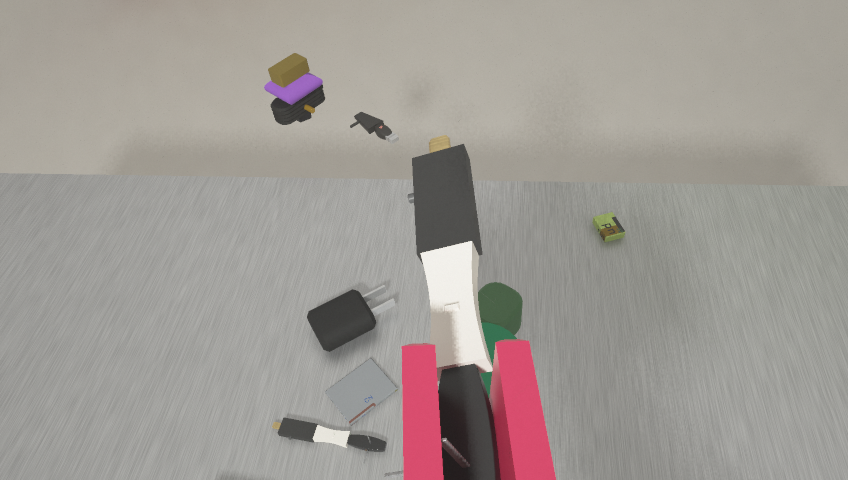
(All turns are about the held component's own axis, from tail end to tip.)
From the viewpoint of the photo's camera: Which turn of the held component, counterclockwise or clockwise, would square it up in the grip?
clockwise
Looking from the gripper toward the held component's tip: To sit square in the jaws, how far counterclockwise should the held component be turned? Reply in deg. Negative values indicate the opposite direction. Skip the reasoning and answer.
-18
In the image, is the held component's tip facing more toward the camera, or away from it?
away
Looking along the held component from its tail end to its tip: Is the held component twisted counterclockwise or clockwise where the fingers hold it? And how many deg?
counterclockwise, 18°
